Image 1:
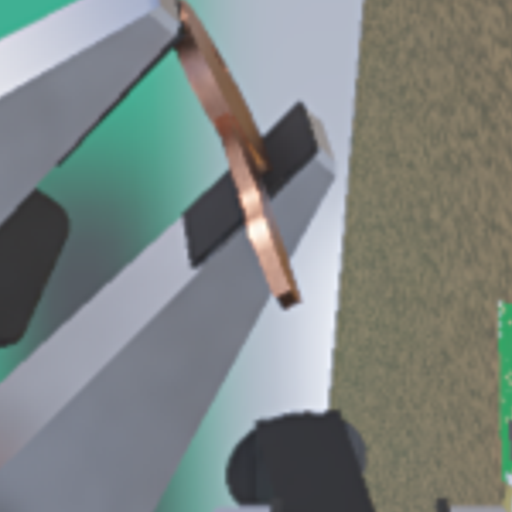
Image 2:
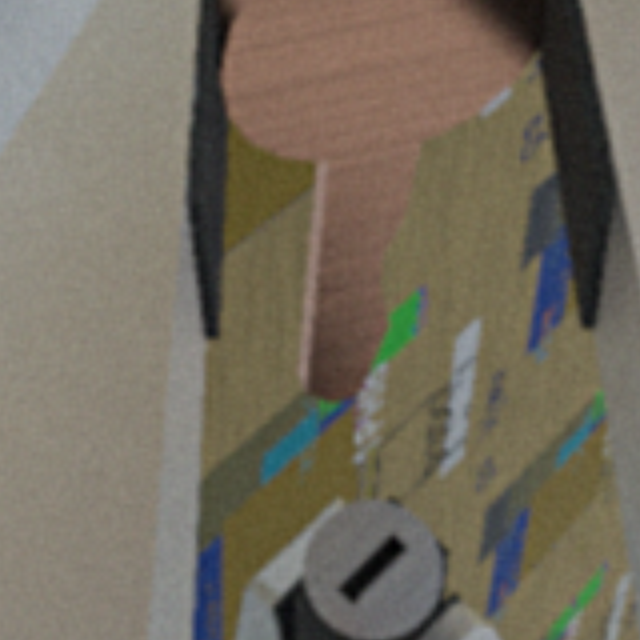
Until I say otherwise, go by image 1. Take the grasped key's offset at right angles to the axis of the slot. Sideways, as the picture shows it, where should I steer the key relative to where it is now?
Further left
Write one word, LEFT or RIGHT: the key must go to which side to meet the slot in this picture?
LEFT
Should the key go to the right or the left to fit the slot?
It should go to the left.
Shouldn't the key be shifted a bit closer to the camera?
Yes
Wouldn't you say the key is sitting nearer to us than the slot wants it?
No
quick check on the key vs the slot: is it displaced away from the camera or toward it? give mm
away from the camera, 1 mm
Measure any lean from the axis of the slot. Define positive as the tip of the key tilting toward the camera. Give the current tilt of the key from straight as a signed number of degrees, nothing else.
-5
